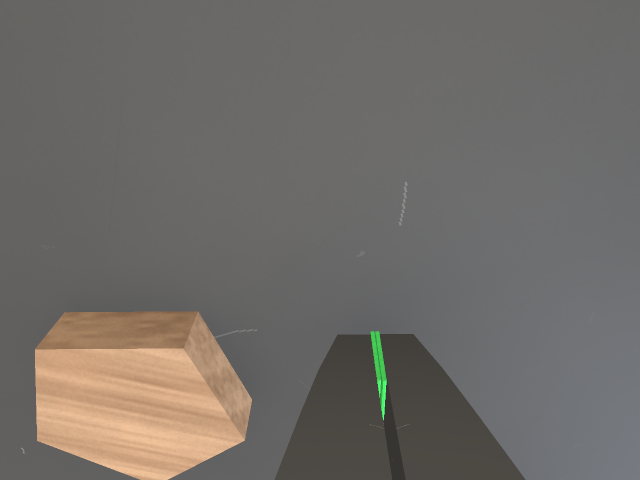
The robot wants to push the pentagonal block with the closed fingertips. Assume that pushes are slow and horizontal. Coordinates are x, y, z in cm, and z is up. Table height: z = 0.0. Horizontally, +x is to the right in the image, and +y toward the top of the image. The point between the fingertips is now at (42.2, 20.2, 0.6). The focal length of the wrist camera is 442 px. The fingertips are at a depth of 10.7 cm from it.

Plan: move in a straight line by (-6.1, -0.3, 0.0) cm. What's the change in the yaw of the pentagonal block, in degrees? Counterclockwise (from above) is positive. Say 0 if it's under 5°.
34
